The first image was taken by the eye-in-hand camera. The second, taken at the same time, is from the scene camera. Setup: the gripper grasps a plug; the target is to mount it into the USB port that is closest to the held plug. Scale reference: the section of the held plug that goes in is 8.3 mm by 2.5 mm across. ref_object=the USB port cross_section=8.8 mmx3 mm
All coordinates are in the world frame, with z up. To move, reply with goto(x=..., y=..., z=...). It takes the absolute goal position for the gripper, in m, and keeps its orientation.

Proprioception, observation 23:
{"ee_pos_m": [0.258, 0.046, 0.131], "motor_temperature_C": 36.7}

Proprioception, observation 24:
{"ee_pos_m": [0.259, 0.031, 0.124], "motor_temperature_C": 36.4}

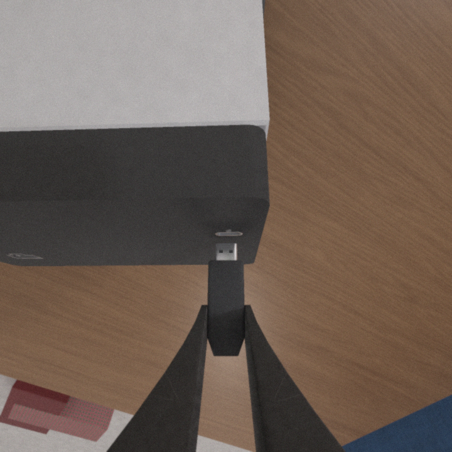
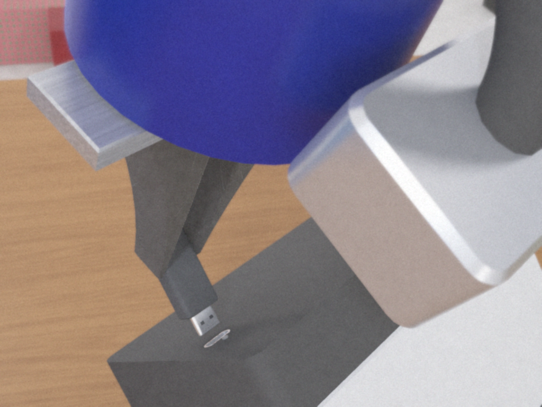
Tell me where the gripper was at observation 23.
[0.258, 0.046, 0.131]
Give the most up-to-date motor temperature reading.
36.4 C
